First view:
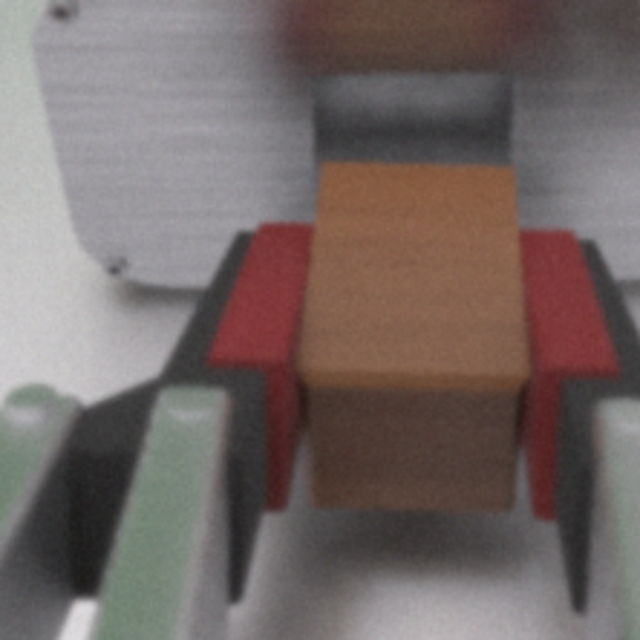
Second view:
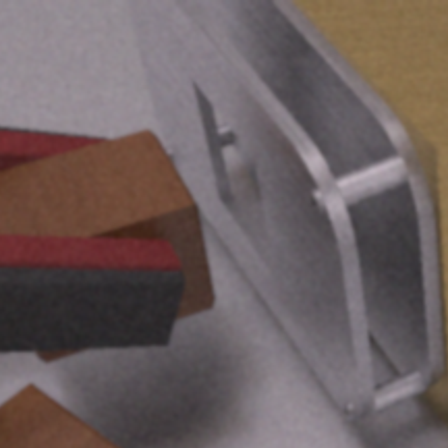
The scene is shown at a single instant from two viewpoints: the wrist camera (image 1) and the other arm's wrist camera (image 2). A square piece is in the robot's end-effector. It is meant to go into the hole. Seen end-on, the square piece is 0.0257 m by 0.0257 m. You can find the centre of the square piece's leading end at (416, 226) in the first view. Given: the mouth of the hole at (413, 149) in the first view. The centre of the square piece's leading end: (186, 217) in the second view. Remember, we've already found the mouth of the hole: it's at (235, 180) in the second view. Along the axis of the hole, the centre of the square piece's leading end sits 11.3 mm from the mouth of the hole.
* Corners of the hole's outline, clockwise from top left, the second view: (191, 78), (254, 159), (277, 279), (219, 198)
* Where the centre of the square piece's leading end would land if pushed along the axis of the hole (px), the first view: (414, 169)
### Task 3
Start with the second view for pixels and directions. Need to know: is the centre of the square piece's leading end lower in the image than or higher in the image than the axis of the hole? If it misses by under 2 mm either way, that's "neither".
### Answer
Lower
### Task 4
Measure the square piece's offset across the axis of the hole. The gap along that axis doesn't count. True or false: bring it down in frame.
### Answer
False
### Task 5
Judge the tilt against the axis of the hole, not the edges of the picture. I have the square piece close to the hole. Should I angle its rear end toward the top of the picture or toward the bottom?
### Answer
Bottom
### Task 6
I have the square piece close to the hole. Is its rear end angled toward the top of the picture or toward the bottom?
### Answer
Top
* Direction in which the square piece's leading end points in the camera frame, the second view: [0.90, -0.35, 0.26]
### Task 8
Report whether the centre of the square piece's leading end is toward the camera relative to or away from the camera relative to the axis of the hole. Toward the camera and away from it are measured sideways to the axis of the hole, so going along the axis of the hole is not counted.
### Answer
Away
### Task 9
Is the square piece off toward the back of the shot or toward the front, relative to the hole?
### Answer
Toward the back
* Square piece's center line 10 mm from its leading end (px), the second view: (137, 232)
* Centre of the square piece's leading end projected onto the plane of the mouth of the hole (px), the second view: (239, 197)
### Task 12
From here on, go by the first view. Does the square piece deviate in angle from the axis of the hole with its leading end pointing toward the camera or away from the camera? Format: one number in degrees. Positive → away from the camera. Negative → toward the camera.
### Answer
2
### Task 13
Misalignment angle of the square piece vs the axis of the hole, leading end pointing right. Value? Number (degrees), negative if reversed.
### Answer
3
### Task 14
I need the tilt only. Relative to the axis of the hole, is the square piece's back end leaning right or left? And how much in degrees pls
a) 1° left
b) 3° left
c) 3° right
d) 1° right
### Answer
b
